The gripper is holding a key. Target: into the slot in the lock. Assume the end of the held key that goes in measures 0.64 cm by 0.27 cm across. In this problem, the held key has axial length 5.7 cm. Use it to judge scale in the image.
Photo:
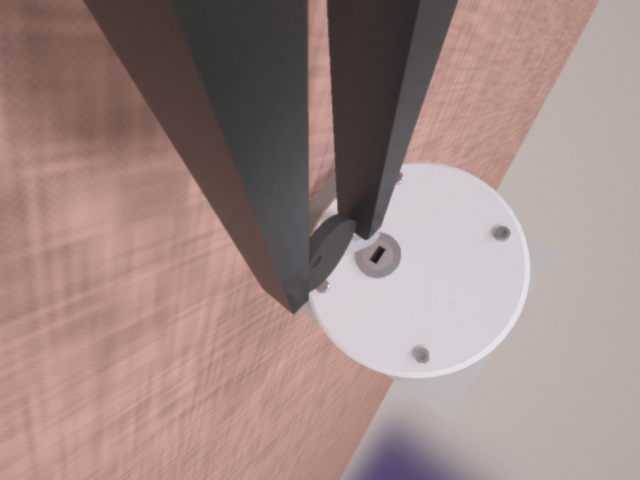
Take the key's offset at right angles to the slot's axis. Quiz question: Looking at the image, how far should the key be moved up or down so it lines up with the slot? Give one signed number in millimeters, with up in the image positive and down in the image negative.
-5 mm
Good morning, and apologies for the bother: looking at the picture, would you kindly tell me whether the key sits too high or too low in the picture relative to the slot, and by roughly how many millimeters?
Too high, by 5 mm
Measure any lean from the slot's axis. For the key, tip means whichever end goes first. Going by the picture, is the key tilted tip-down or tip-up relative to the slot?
tip-up
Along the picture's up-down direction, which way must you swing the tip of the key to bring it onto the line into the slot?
Downward
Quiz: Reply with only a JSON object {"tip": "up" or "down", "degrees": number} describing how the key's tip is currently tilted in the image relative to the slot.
{"tip": "up", "degrees": 22}
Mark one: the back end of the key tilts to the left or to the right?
left
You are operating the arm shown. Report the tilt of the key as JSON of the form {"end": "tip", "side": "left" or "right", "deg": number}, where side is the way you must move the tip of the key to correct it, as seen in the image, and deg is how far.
{"end": "tip", "side": "left", "deg": 11}
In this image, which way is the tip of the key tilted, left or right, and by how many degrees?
Right, 11 degrees
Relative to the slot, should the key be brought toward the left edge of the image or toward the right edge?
It should be brought toward the left edge.
